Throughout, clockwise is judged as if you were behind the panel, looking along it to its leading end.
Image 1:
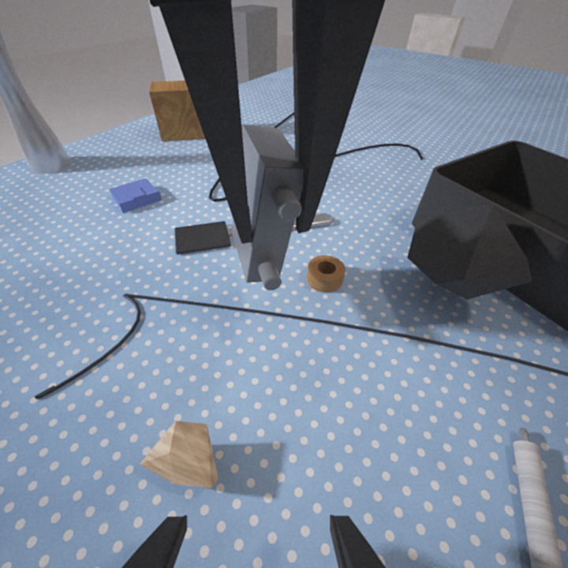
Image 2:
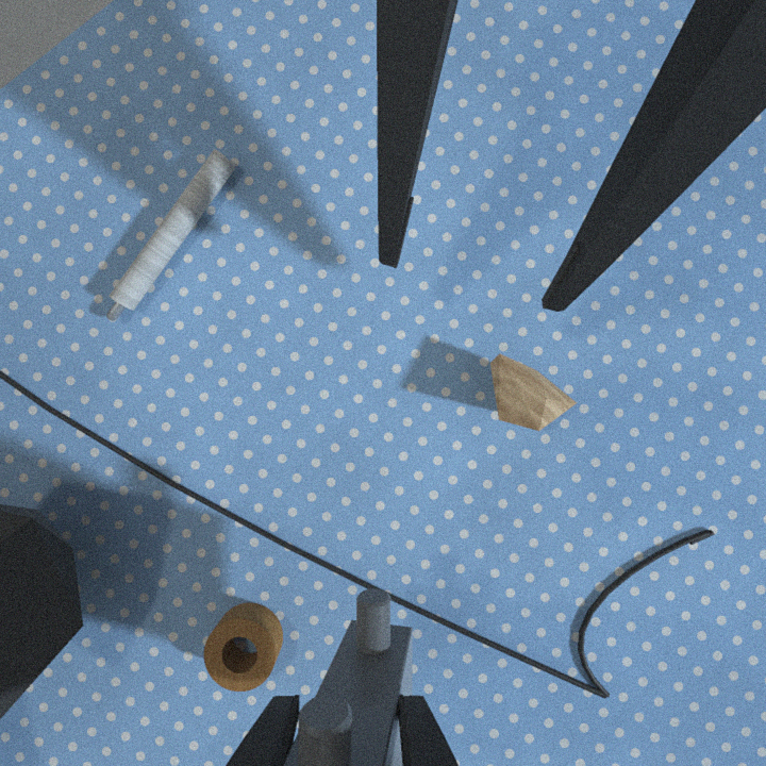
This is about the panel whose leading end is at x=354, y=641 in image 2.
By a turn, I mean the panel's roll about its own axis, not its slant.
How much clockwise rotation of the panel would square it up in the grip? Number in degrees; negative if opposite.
12
